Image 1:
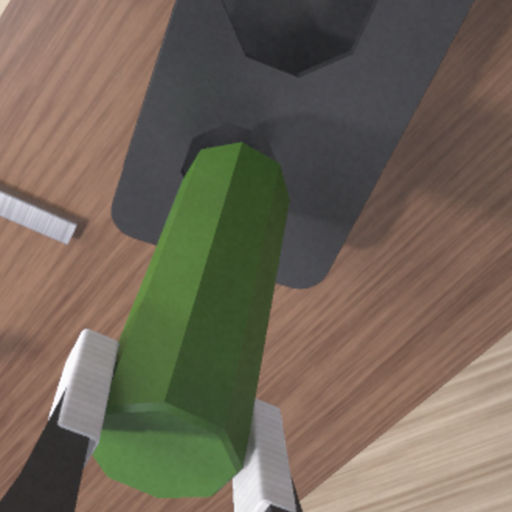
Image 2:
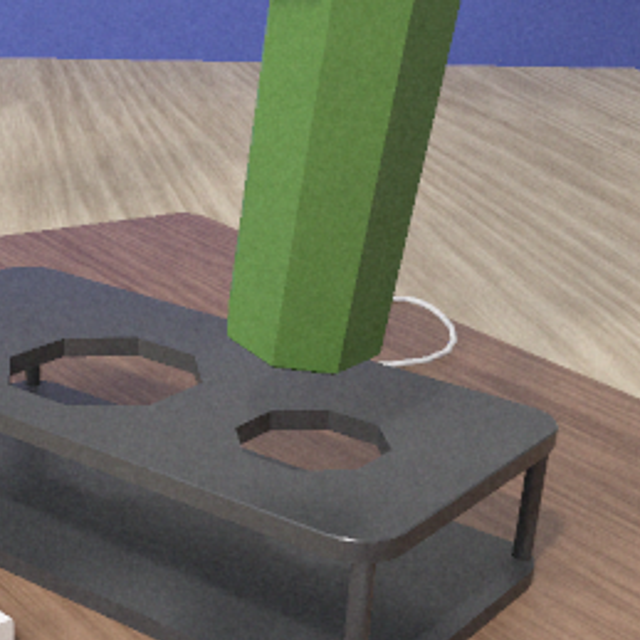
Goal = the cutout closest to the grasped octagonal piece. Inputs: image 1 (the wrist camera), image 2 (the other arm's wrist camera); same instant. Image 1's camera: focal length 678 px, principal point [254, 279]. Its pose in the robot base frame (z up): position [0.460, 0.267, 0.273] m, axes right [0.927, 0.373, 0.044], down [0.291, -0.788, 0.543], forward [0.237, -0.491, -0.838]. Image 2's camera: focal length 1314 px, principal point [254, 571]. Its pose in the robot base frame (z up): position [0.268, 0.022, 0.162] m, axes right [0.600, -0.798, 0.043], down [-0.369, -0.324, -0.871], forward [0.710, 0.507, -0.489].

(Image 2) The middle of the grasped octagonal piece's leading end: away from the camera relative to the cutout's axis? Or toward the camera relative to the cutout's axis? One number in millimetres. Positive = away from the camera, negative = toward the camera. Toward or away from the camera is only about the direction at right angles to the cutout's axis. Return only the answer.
3
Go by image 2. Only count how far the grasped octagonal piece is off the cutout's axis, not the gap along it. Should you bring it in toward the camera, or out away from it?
In toward the camera
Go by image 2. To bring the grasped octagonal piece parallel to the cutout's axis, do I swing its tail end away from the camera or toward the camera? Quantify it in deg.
away, 12°
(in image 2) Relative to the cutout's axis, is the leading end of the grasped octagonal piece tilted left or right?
left
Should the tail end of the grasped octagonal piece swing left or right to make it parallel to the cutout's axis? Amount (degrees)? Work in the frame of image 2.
left, 6°
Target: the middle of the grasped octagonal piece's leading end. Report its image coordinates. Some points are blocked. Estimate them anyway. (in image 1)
[236, 187]
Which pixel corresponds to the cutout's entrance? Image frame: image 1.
[230, 170]
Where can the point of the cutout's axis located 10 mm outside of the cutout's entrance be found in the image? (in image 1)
[230, 182]
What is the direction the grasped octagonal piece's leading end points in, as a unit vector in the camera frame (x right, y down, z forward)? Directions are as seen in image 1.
[0.14, -0.65, 0.75]
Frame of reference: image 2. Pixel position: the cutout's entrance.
[312, 438]
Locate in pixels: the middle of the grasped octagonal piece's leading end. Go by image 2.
[302, 332]
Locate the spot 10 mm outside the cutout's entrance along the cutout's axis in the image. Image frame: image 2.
[315, 397]
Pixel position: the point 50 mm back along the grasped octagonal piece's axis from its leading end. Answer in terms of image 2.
[342, 112]
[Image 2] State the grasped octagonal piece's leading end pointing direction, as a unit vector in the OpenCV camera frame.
[-0.13, 0.74, 0.66]
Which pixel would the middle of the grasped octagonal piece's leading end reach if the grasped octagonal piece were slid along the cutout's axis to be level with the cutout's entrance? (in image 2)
[296, 432]
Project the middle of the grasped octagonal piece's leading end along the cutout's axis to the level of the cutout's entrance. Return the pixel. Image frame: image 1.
[235, 159]
